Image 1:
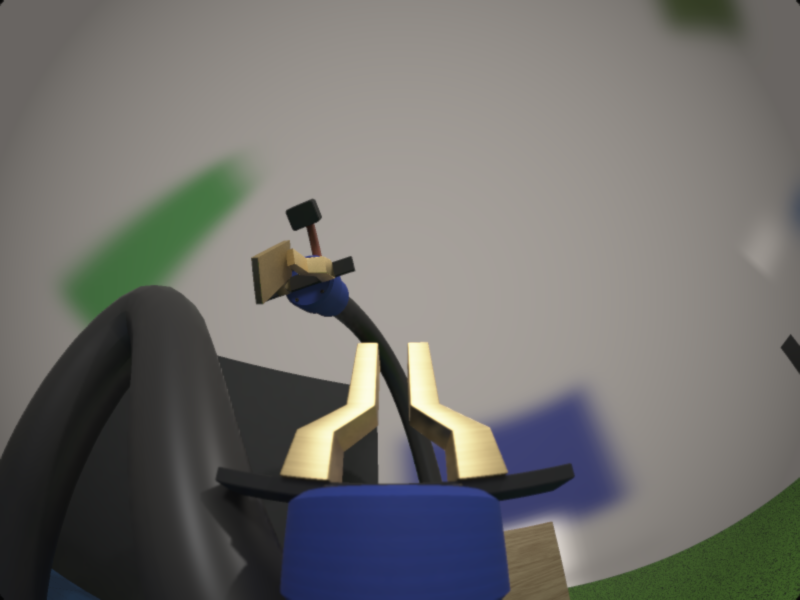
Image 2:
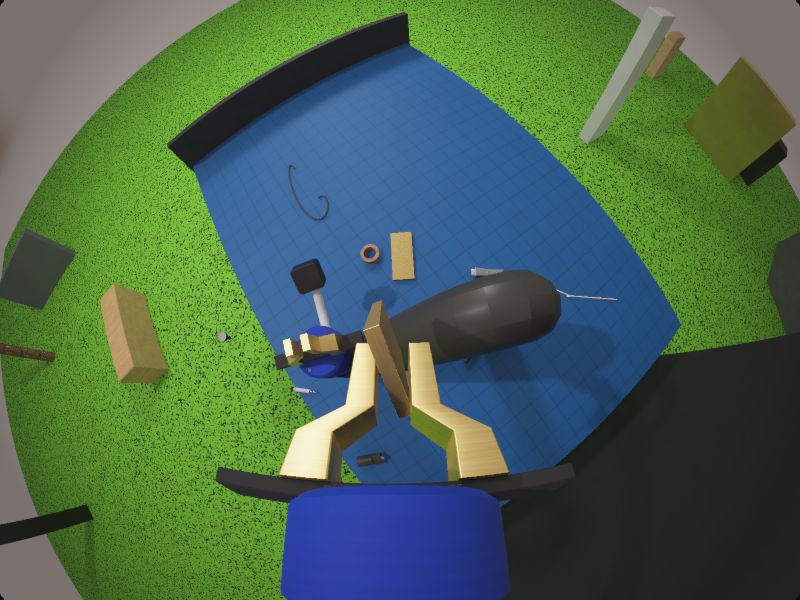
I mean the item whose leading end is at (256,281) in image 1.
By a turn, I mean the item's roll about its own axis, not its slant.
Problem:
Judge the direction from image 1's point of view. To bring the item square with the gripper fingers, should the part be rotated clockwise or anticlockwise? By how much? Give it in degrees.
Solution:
19° anticlockwise
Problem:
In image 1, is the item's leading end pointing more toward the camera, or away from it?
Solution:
Toward
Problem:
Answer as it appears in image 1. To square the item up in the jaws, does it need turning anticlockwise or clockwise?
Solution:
Anticlockwise
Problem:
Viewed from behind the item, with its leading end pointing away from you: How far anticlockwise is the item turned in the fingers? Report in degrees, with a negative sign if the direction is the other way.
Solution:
19
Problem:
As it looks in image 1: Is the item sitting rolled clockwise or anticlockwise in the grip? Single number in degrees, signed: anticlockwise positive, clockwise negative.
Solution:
-19
